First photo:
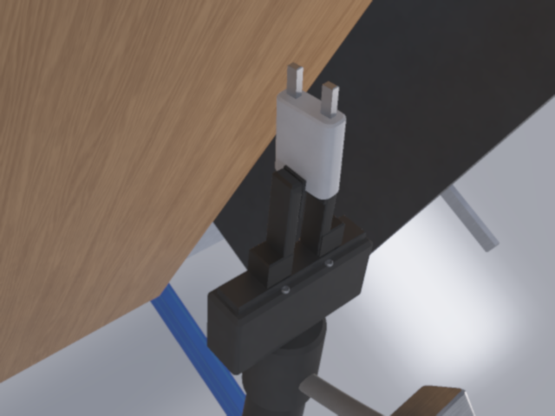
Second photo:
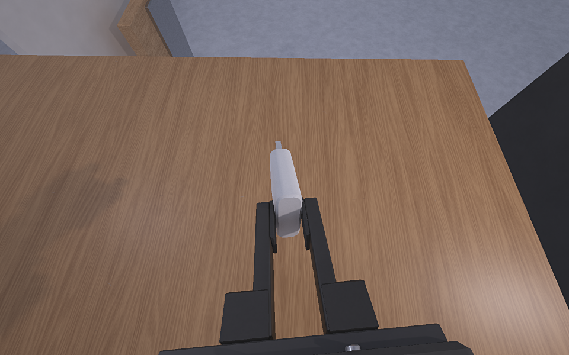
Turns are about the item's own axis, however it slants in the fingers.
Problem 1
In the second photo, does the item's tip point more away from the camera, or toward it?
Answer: away
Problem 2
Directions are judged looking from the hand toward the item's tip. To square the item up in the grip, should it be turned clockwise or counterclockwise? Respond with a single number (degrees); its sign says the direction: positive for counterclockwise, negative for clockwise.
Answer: 5
